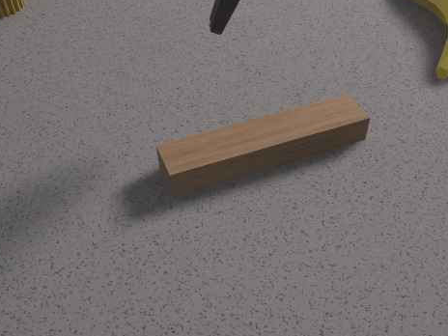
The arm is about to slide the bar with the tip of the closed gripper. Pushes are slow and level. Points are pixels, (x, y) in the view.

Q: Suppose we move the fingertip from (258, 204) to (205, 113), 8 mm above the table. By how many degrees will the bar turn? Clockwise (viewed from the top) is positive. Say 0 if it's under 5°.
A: 50
